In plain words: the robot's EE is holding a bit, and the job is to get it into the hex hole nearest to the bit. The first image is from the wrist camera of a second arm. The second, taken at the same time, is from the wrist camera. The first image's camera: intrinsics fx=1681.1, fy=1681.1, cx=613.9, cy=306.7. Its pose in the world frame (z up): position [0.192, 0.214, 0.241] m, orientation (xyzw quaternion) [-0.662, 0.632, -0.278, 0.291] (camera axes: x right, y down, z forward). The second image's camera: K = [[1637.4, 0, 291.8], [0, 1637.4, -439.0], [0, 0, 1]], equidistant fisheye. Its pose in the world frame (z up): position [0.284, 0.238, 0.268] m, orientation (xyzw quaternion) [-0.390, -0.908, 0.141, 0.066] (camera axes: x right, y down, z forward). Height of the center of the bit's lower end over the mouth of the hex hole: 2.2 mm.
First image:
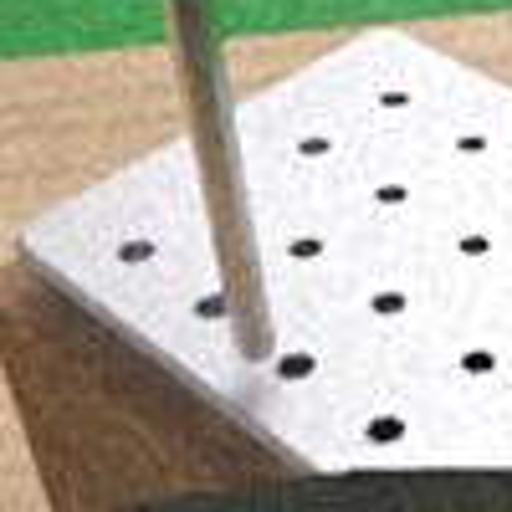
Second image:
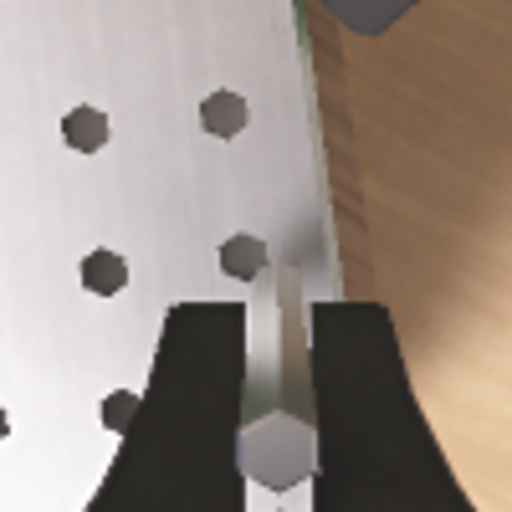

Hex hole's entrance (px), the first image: (296, 365)
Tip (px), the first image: (256, 351)
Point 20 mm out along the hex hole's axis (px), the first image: (264, 188)
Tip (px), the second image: (277, 281)
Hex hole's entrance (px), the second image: (243, 257)
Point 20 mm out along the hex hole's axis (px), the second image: (237, 290)
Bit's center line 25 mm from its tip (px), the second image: (277, 331)
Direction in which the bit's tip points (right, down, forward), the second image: [-0.01, 0.31, 0.95]
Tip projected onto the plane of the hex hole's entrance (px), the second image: (277, 278)
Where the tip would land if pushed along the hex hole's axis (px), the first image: (260, 369)

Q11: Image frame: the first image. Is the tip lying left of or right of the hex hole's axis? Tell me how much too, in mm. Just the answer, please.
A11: 3 mm left

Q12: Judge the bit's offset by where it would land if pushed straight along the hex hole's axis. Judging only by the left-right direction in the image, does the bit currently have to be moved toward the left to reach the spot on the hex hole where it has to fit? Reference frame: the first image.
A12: No

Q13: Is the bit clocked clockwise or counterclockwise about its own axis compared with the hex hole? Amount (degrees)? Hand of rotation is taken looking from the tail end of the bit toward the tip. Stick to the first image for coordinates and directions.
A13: 7° clockwise

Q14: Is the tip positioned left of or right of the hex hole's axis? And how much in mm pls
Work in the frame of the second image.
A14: 3 mm right

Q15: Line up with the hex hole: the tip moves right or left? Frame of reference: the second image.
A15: Left

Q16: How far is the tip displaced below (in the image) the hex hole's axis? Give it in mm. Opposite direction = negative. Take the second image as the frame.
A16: 2
